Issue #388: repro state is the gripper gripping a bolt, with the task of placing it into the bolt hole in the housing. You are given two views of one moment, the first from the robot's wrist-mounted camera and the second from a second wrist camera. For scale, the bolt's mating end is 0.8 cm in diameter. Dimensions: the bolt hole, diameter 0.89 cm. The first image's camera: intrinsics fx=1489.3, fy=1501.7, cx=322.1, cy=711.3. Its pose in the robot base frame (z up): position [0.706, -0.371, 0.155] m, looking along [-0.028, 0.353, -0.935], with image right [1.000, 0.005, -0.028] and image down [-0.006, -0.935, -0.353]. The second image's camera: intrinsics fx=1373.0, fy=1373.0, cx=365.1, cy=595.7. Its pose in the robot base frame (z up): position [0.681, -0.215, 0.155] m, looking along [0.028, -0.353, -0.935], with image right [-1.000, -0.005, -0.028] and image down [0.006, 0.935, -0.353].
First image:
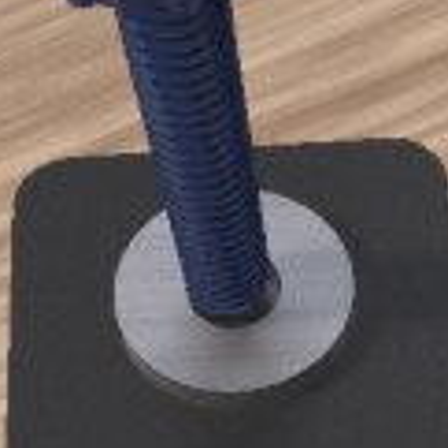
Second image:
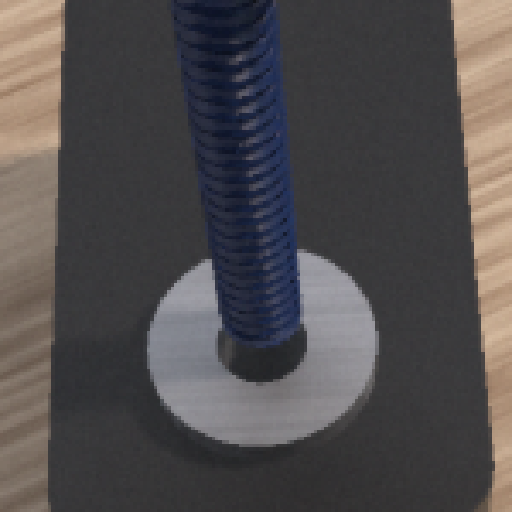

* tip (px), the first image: (228, 276)
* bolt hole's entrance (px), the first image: (233, 287)
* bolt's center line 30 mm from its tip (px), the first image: (185, 65)
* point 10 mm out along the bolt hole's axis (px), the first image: (224, 215)
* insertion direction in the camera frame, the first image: [0.03, 0.35, 0.94]
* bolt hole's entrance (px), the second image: (262, 342)
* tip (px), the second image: (261, 317)
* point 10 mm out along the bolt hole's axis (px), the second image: (251, 284)
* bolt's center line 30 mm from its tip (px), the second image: (230, 57)
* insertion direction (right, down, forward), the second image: [0.03, 0.35, 0.94]
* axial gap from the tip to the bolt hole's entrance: 2.9 mm
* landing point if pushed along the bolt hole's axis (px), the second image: (264, 334)
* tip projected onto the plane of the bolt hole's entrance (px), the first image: (230, 296)

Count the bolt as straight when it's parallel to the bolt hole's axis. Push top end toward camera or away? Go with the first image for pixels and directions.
away

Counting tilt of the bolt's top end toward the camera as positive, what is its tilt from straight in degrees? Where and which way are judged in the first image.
8°

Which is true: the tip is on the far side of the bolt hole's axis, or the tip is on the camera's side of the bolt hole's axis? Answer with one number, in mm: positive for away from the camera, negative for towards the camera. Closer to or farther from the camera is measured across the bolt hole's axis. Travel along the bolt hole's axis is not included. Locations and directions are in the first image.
-0.9

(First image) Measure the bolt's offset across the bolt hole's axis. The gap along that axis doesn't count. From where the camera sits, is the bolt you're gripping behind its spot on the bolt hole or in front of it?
In front

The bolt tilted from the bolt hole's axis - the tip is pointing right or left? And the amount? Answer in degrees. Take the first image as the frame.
right, 2°

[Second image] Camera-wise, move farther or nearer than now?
Nearer

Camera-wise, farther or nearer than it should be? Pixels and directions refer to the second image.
Farther

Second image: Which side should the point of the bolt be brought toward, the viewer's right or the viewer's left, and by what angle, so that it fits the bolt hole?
The viewer's right, 2°
